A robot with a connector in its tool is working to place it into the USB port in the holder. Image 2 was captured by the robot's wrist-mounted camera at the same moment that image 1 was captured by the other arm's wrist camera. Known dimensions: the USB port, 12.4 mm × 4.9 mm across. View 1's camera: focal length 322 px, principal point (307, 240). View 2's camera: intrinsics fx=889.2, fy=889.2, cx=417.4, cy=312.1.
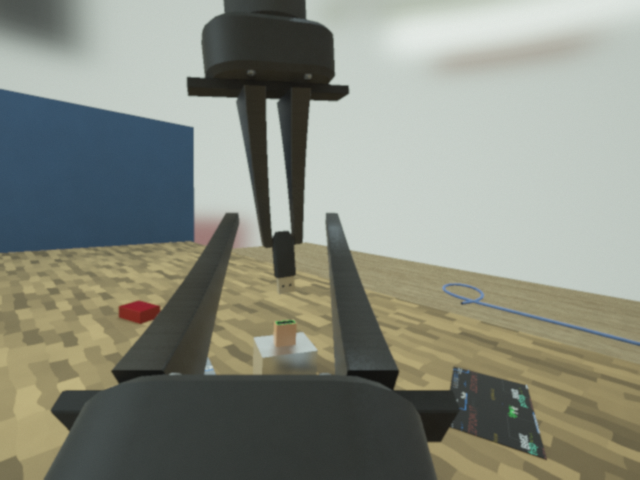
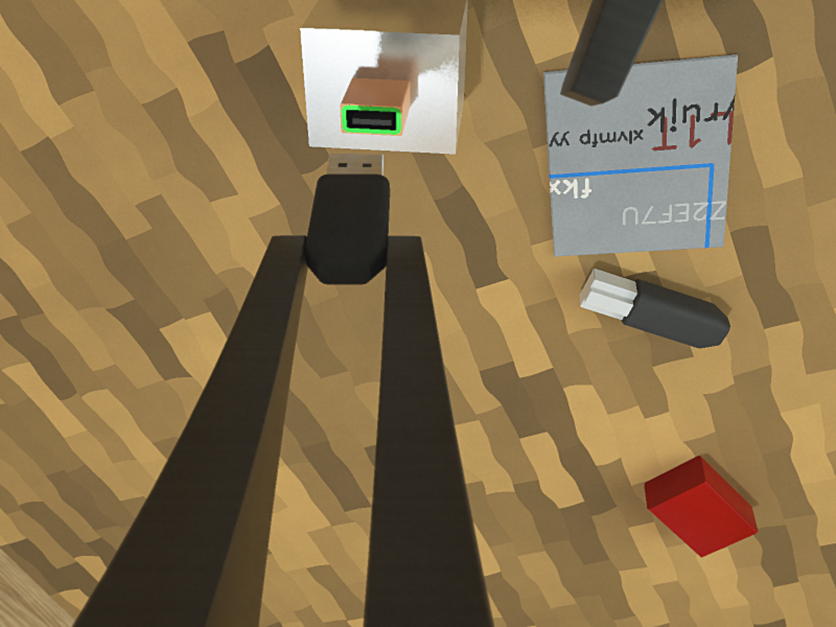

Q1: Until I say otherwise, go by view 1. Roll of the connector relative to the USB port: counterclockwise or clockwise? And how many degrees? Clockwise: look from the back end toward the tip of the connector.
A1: 0.0°
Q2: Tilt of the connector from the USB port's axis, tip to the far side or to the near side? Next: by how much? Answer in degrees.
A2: Far side, 1.8°
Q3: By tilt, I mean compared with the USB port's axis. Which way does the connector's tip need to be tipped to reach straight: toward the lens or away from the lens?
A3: Toward the lens, by 1.8°.
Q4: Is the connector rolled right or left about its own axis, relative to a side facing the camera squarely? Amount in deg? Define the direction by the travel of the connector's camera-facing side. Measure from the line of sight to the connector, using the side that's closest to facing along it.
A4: Can't tell exactly from this view: probably between 1.0° right and 30.0° right. A closer look or another angle would help.
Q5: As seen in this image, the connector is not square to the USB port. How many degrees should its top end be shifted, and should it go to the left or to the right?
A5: 6.0 degrees, to the right
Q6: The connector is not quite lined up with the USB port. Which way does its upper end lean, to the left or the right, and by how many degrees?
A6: To the left, 6.0°
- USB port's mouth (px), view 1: (285, 322)
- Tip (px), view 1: (286, 292)
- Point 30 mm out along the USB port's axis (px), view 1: (286, 282)
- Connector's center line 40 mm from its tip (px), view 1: (282, 237)
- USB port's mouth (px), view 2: (371, 119)
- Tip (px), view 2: (356, 162)
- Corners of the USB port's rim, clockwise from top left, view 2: (345, 109), (396, 111), (396, 130), (346, 128)
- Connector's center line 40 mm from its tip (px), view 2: (345, 261)
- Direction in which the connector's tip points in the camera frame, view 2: [0.00, -0.60, 0.80]
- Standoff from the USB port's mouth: 0.0224 m
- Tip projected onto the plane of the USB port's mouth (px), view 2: (371, 120)
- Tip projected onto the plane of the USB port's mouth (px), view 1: (285, 322)
